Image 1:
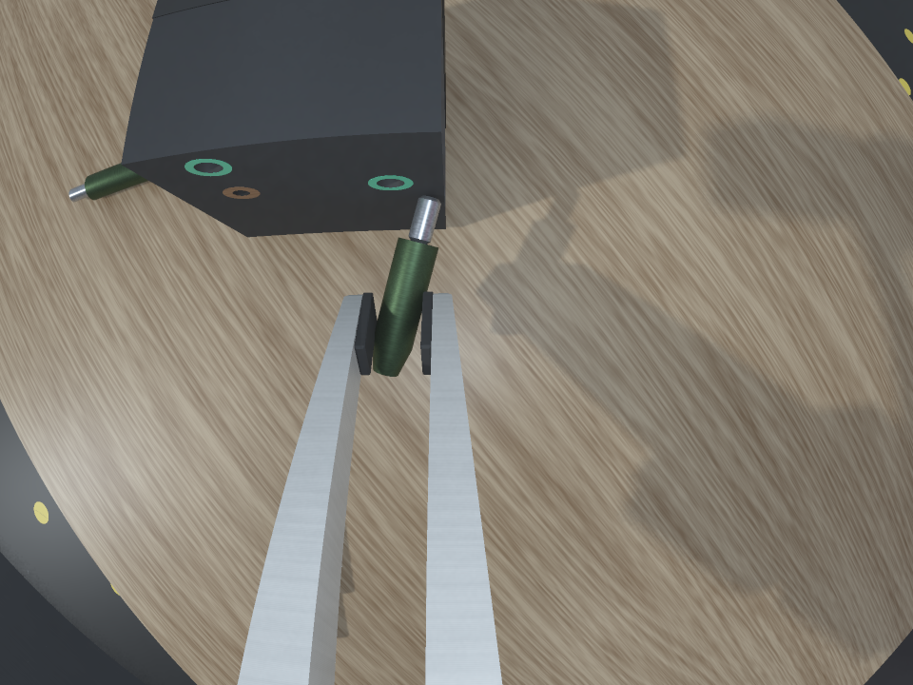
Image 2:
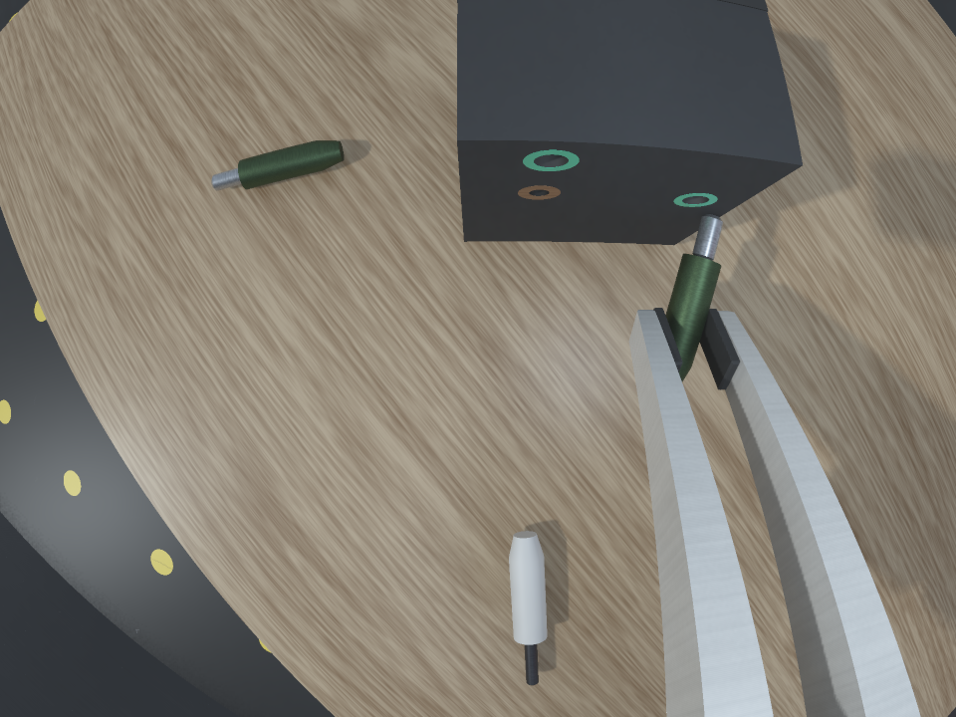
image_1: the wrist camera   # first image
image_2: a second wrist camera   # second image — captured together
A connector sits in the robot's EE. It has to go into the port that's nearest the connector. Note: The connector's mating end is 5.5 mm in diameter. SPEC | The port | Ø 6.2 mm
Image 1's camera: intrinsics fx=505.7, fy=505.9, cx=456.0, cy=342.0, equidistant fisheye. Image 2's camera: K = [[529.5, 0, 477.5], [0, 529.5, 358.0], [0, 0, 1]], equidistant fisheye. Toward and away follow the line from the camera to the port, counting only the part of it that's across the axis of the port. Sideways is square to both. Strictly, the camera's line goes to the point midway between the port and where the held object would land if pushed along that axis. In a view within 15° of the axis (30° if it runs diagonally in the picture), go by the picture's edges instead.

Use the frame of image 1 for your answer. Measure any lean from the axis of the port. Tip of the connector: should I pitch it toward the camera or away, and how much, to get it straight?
Away, 13.3°

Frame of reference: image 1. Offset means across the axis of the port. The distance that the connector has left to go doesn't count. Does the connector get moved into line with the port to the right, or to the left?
left

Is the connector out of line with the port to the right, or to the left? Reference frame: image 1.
right

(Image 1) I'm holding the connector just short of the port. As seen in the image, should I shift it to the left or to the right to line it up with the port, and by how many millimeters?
To the left, 9 mm

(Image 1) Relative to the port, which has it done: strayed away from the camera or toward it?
away

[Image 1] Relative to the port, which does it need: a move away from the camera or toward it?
toward

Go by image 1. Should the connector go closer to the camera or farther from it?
Closer

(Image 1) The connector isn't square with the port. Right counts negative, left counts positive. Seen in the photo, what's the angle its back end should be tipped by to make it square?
-14.6°

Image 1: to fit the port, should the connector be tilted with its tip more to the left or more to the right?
left

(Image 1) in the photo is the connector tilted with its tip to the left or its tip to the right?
right
